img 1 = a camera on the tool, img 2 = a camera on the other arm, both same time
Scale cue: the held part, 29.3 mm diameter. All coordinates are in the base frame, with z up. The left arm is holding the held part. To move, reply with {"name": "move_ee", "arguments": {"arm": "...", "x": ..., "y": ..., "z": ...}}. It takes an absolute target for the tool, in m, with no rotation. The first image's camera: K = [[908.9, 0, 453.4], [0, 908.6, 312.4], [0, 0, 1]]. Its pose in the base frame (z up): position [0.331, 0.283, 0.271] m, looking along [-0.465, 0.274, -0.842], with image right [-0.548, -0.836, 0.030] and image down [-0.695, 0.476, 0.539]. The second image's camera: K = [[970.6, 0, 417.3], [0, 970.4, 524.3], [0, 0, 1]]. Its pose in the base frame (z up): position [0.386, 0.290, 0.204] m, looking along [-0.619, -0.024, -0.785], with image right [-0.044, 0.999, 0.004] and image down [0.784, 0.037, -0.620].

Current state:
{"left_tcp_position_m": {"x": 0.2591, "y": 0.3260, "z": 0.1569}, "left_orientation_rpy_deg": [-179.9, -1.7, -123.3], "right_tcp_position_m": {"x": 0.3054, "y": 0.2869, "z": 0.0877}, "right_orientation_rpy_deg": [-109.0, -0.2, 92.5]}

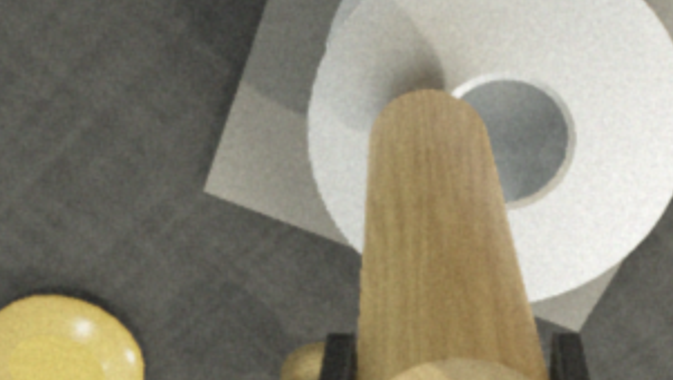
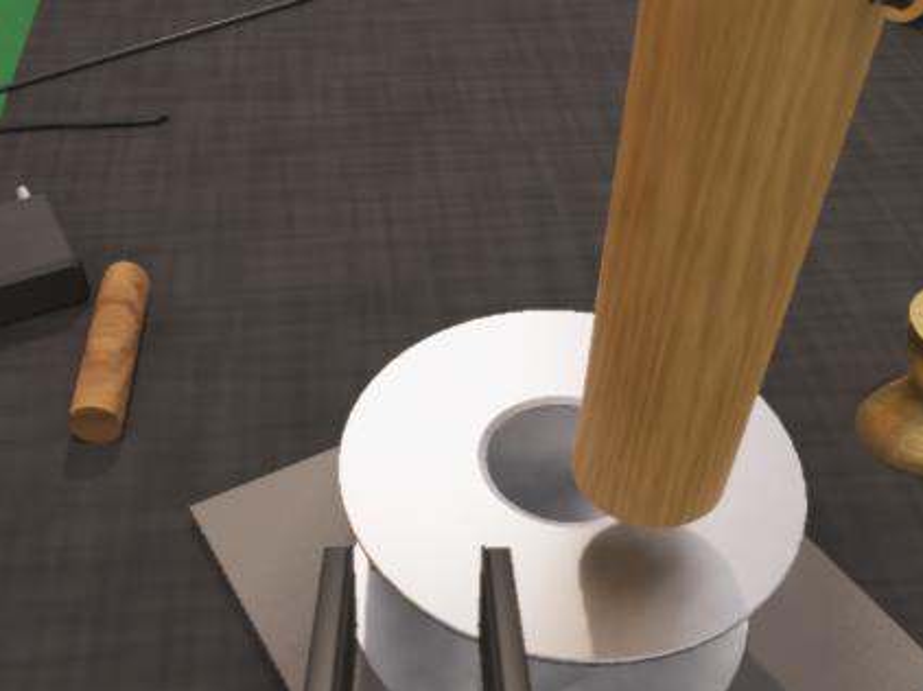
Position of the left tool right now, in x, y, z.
{"x": 0.2591, "y": 0.3260, "z": 0.1569}

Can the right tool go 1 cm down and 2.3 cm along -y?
{"name": "move_ee", "arguments": {"arm": "right", "x": 0.3054, "y": 0.2639, "z": 0.0777}}

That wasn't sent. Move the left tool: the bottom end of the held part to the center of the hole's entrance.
{"name": "move_ee", "arguments": {"arm": "left", "x": 0.2446, "y": 0.3125, "z": 0.1435}}
